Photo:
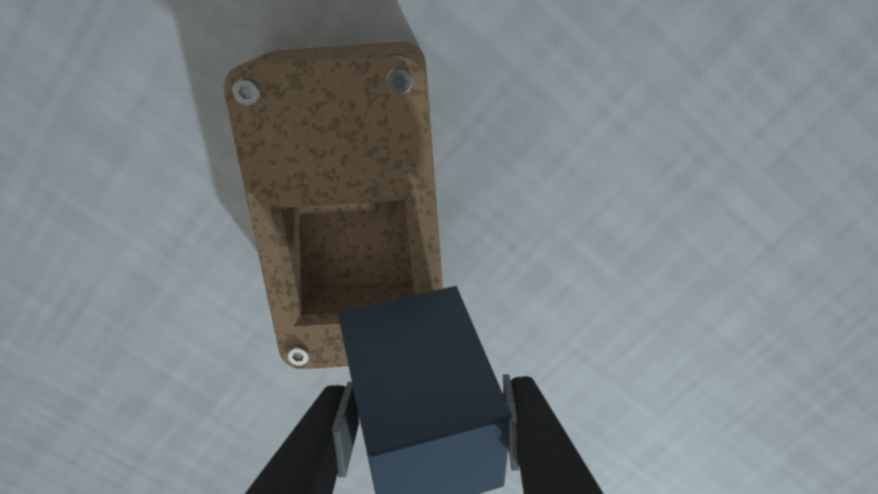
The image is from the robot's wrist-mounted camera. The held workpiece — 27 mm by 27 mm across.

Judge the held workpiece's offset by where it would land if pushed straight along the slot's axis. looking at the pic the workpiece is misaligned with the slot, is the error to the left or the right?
to the right
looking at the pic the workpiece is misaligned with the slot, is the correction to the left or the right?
to the left
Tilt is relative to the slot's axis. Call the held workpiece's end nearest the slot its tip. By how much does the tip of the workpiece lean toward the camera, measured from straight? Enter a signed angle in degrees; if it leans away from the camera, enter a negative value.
14°
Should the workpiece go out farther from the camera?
No
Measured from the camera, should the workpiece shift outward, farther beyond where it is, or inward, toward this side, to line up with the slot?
Inward
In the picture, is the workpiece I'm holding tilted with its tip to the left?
Yes
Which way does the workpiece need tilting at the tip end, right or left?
Right
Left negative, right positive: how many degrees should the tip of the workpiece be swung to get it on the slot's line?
18°
